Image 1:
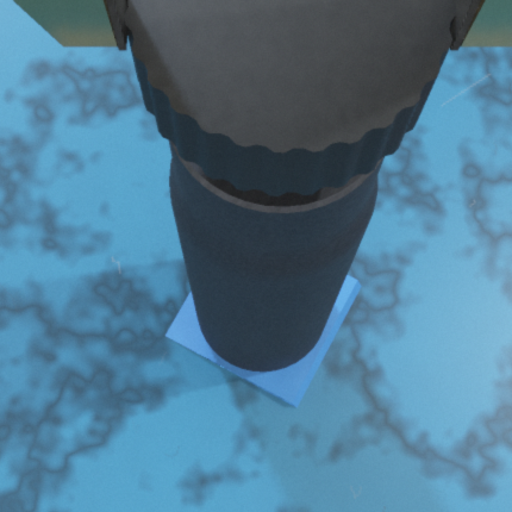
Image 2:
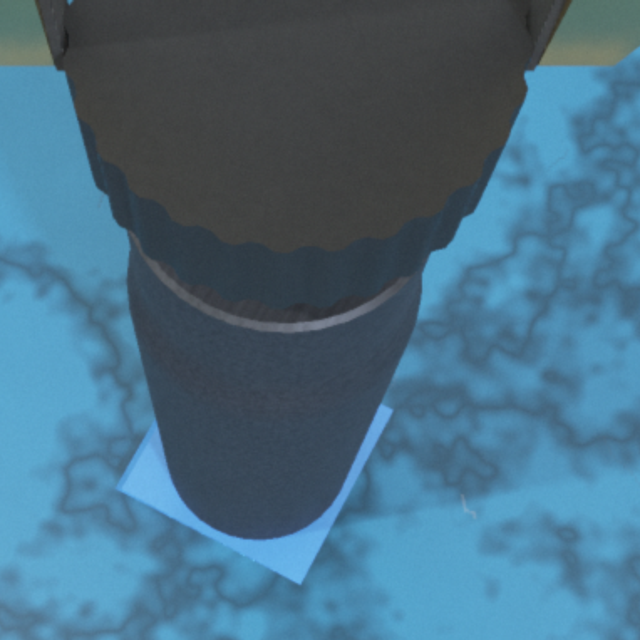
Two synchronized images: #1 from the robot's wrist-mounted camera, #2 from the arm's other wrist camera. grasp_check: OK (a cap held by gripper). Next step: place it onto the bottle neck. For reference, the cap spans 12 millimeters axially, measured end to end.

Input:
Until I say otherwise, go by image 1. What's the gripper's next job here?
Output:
It's lined up and straight, so guide it straight on.
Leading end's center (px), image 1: (284, 57)
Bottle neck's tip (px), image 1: (280, 100)
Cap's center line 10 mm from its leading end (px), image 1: (288, 9)
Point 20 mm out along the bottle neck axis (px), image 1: (288, 13)
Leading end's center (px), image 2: (290, 111)
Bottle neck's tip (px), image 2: (284, 172)
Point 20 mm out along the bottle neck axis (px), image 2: (295, 55)
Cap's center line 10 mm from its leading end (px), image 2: (296, 46)
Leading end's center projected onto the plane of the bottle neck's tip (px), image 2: (285, 170)
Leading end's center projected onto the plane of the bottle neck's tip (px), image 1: (280, 101)
